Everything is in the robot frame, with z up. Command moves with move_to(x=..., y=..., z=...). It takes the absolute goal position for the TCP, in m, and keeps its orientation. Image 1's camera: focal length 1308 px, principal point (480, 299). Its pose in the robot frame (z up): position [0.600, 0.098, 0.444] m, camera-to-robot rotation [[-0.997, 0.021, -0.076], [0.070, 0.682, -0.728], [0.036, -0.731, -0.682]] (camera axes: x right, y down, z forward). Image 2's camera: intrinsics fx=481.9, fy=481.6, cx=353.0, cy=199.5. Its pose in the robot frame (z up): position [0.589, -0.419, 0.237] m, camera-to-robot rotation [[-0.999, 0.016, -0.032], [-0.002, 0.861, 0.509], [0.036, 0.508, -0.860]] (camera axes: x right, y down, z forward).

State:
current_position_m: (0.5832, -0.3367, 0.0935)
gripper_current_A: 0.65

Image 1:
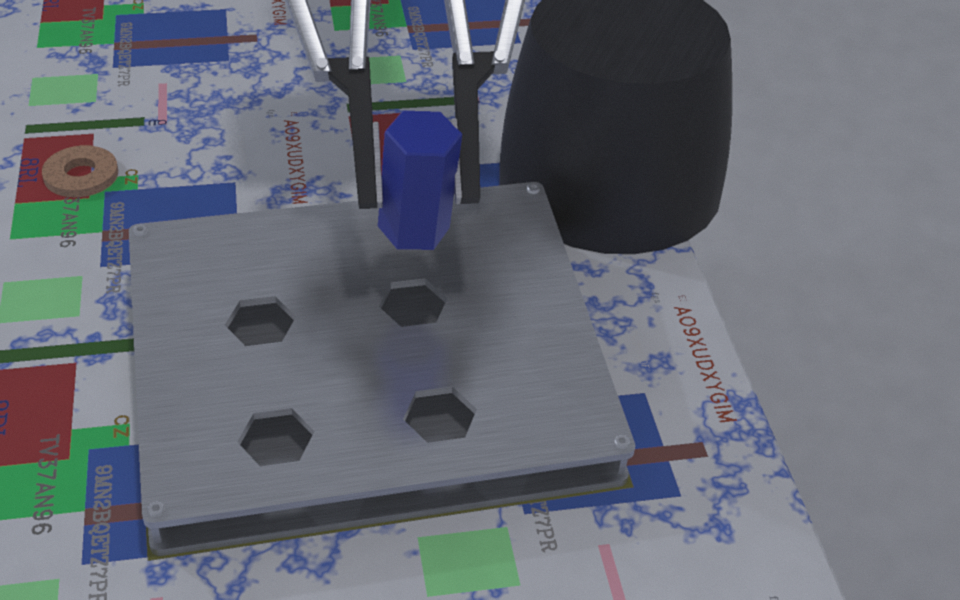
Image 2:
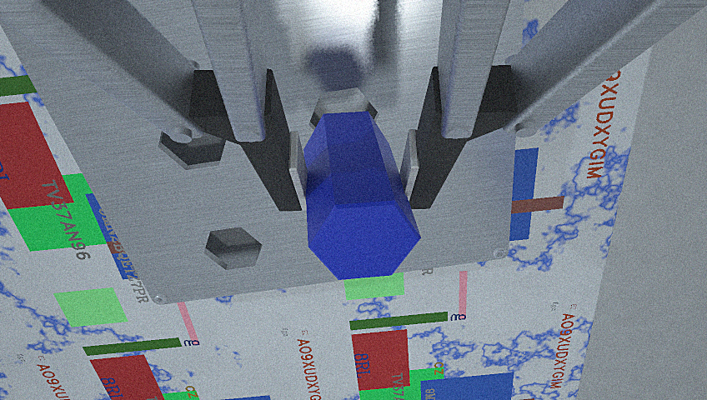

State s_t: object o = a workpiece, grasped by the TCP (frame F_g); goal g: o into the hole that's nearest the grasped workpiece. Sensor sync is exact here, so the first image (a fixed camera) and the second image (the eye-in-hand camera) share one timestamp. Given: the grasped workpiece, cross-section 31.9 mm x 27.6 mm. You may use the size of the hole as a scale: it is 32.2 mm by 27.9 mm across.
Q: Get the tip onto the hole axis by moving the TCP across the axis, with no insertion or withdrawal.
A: move_to(x=0.5830, y=-0.3285, z=0.0928)
